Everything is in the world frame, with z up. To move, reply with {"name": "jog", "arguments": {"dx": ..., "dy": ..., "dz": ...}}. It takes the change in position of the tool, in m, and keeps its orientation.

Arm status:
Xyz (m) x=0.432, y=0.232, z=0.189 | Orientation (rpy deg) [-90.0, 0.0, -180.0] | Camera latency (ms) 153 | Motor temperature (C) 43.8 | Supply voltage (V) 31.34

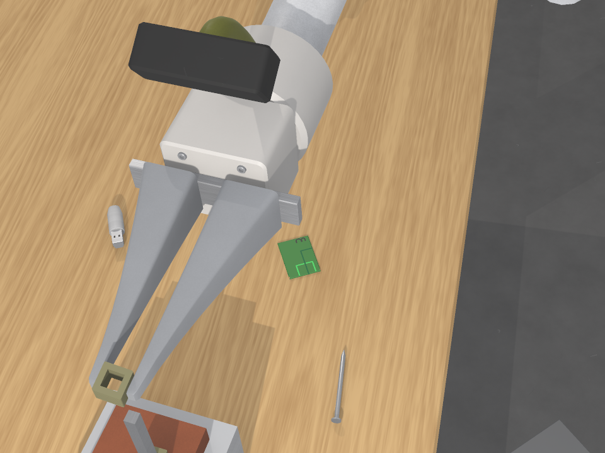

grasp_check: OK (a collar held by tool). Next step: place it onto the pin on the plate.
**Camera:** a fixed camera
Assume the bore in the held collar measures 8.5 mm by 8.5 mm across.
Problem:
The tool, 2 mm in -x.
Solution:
{"name": "jog", "arguments": {"dx": -0.002, "dy": 0.000, "dz": 0.000}}

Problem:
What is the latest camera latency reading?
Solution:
153 ms

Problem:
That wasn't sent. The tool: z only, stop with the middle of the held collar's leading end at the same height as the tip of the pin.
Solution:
{"name": "jog", "arguments": {"dx": 0.000, "dy": 0.000, "dz": -0.032}}
